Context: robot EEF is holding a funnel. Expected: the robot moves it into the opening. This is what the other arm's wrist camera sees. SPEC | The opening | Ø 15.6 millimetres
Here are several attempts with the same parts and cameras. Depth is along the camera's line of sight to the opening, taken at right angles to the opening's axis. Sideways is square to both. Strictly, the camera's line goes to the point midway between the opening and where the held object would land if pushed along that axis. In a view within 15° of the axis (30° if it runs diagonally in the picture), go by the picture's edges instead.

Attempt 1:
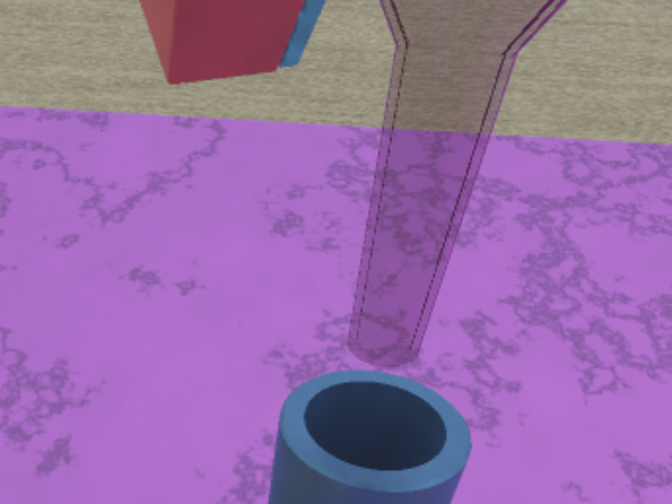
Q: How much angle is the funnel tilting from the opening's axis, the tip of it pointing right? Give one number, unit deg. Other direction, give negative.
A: 0

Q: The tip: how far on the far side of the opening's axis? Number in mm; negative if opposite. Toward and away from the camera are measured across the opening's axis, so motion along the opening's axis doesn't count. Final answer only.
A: 1

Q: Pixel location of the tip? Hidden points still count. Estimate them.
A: [382, 346]

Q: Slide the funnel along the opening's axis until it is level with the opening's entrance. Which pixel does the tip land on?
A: [366, 413]

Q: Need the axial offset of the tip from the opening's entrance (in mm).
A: 9 mm

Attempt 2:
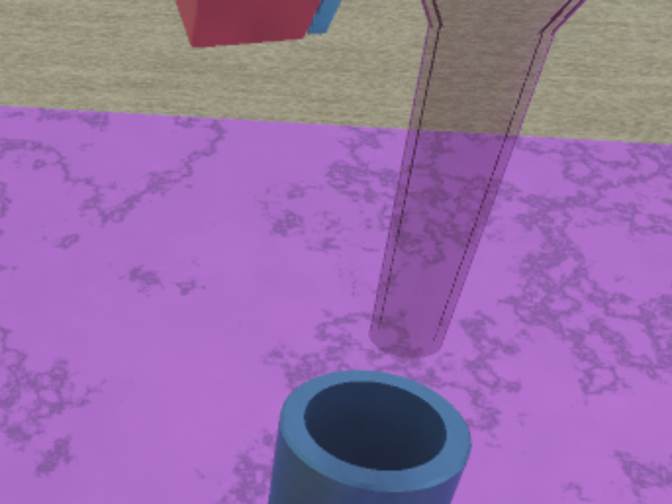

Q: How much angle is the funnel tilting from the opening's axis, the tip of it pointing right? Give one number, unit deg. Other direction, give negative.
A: 0

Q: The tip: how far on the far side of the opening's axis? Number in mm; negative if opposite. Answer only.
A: 1

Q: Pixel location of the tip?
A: [405, 337]

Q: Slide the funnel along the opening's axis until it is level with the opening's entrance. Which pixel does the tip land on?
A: [383, 417]

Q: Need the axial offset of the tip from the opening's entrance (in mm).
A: 11 mm

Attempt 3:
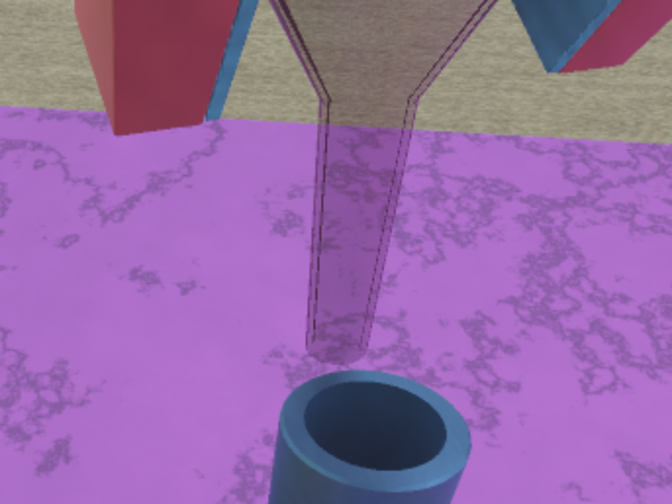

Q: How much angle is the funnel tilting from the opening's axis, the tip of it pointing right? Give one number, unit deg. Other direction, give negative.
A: 3

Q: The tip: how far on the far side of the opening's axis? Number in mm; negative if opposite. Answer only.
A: 9

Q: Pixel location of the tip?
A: [335, 347]

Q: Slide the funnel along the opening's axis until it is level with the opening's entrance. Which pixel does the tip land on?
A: [332, 366]

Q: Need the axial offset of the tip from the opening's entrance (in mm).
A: 3 mm

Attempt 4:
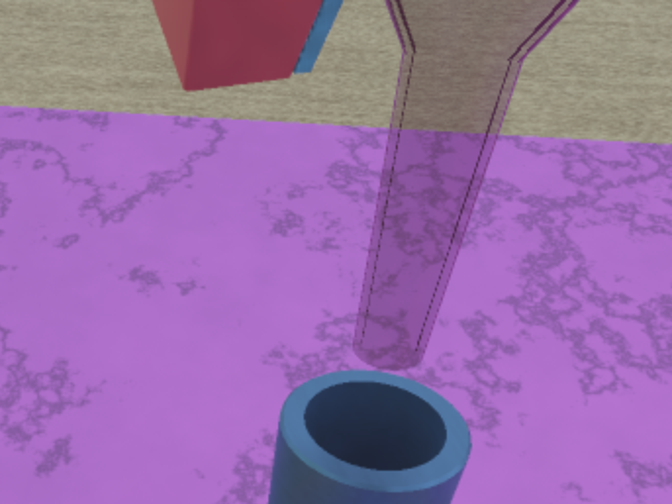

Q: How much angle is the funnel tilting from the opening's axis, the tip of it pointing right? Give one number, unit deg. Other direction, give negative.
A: 0

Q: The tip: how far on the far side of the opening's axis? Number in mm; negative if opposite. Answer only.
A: 2

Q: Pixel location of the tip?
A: [387, 350]

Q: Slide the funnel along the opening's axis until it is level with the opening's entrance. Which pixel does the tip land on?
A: [371, 413]

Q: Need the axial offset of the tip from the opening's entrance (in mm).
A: 9 mm

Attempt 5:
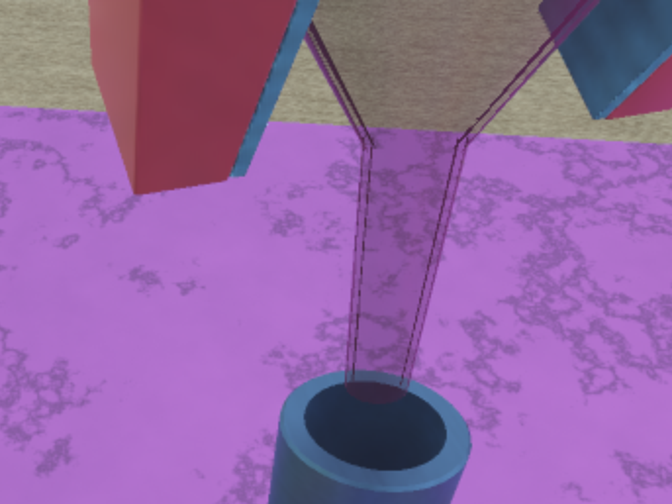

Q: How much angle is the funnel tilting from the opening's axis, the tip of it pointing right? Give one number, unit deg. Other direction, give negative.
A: 4

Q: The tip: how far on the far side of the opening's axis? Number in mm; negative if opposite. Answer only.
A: 6

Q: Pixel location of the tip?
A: [376, 383]

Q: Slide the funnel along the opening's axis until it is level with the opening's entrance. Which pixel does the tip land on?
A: [374, 390]

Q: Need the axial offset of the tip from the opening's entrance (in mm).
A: 1 mm

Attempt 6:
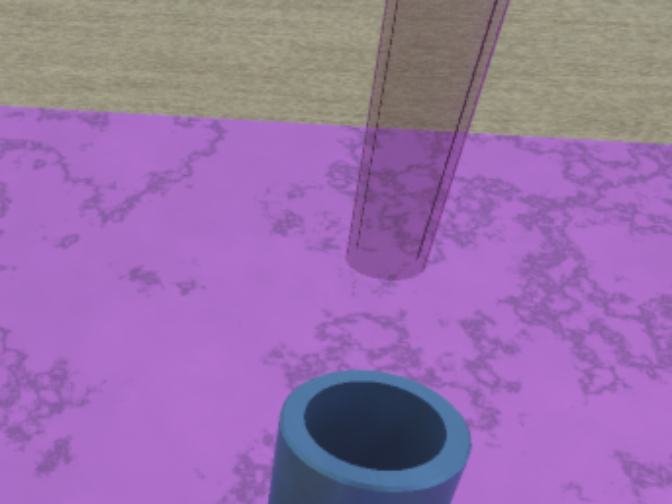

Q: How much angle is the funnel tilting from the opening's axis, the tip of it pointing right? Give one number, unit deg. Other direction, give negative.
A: 0

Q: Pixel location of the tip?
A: [385, 260]

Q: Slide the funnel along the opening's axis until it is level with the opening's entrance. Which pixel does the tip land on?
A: [349, 420]

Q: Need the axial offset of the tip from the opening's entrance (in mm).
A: 19 mm

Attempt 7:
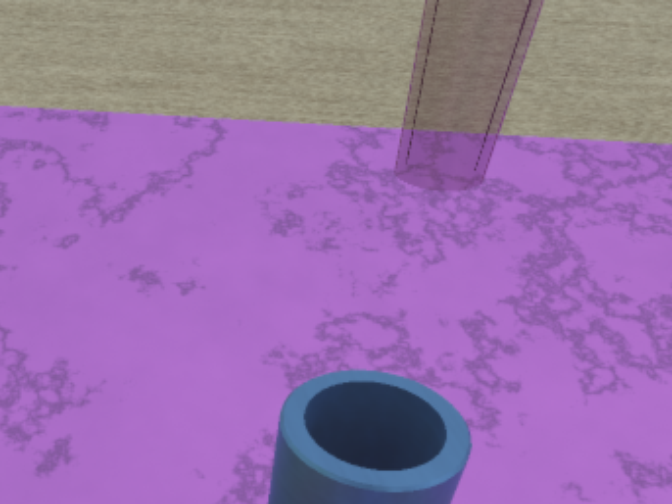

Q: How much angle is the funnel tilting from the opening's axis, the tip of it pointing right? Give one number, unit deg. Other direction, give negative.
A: 0

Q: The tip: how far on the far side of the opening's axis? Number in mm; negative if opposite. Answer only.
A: 0

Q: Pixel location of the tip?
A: [438, 173]

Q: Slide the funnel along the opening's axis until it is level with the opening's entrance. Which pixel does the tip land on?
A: [374, 422]

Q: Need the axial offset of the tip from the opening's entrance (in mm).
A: 28 mm

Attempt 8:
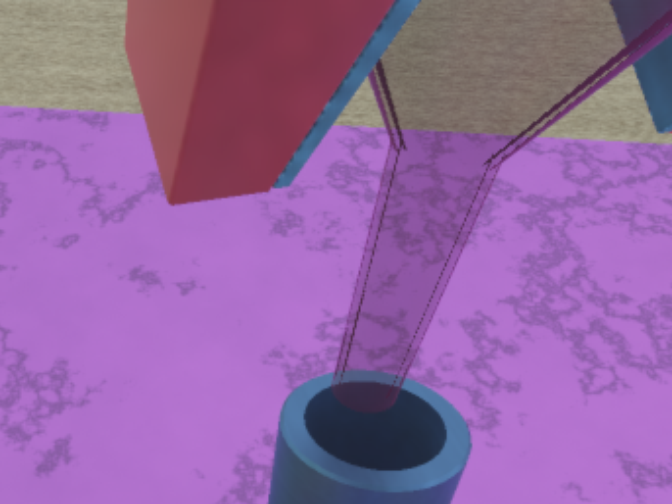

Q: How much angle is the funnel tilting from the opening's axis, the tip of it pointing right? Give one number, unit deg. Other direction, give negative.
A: -4

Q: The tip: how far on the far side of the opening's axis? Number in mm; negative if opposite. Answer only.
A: 2

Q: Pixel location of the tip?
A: [363, 389]

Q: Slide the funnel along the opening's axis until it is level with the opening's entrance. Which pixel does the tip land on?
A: [359, 407]

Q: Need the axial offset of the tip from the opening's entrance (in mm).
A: 2 mm
